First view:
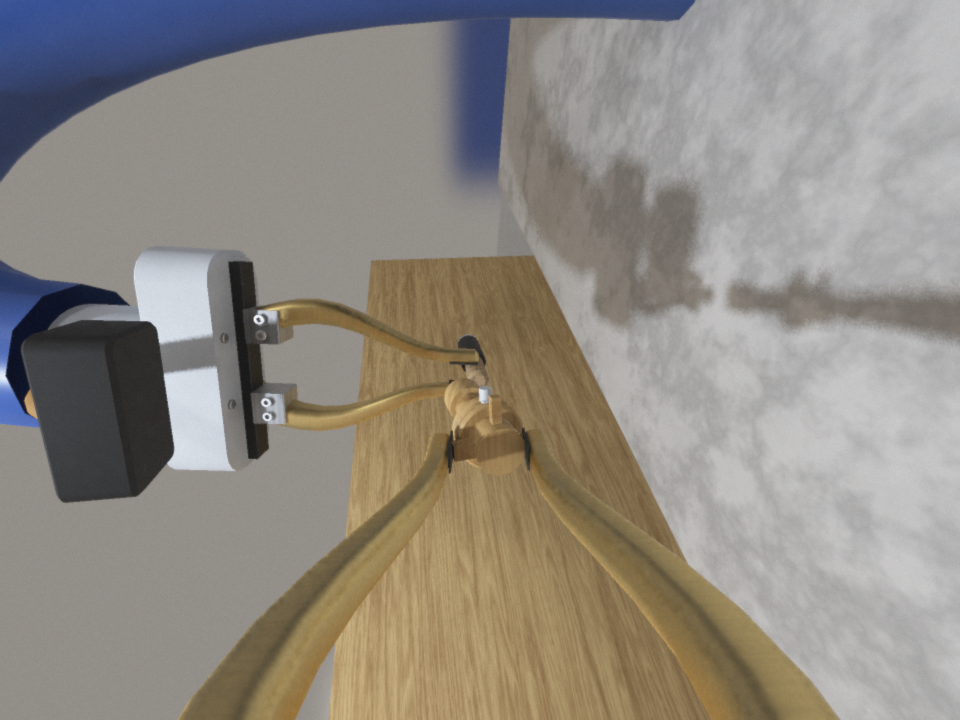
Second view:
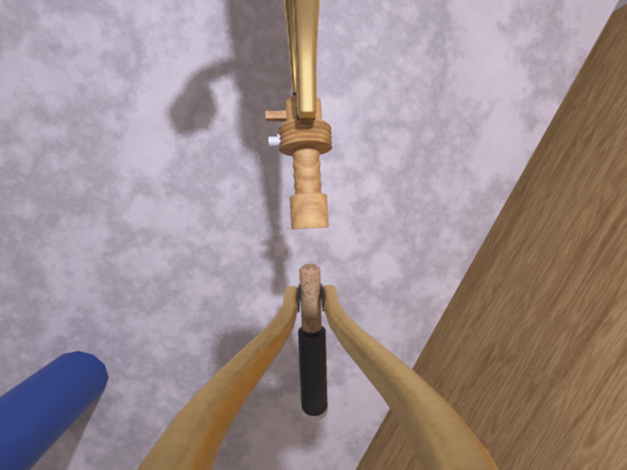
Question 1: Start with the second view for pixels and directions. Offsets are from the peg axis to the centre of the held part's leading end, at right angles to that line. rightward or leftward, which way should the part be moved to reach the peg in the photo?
leftward
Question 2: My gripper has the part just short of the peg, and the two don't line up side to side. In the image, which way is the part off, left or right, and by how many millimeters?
Right, 0.8 mm
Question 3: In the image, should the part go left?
Yes
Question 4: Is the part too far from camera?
No
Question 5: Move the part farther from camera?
Yes
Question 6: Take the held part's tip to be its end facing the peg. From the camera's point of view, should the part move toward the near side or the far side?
Toward the far side.
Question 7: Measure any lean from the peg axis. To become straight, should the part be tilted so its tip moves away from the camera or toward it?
It should be tilted so its tip moves away from the camera.
